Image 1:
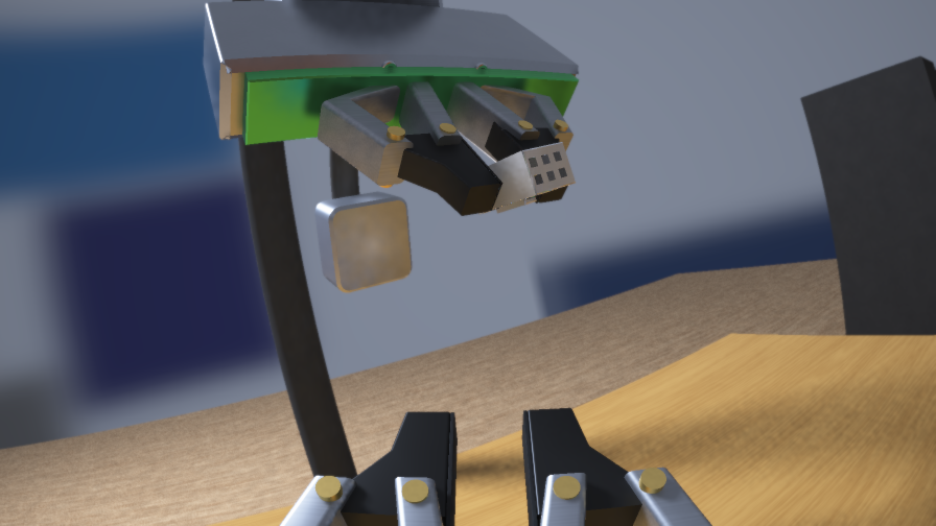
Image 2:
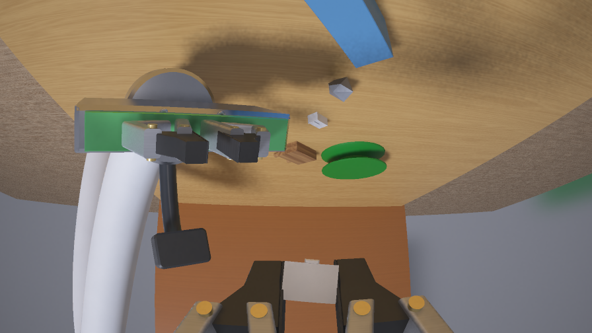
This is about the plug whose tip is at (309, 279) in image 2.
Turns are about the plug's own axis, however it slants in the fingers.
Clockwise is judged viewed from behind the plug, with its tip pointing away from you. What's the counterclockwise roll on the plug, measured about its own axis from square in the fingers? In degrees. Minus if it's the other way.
-7
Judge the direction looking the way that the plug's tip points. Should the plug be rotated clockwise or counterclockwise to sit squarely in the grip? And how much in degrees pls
7 degrees counterclockwise
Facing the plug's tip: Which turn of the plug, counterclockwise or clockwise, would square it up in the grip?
clockwise
